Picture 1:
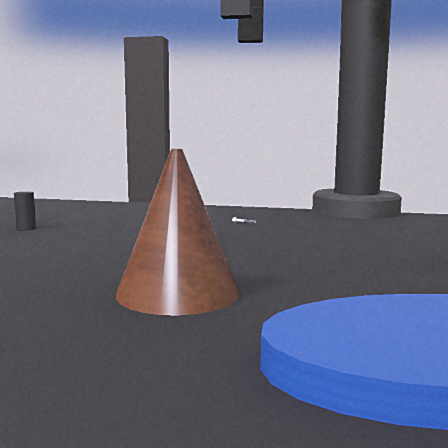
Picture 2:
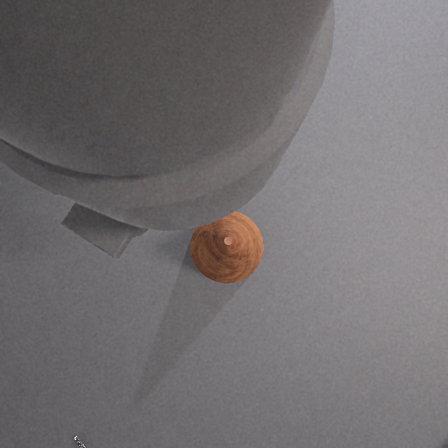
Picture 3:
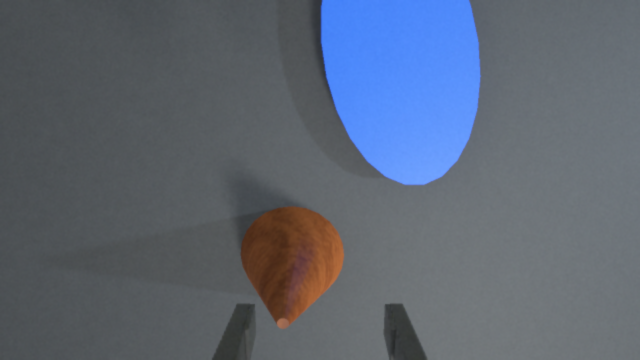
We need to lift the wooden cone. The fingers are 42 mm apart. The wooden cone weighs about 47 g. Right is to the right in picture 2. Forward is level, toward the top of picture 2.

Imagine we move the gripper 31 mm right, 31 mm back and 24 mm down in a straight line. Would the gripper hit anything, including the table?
No.
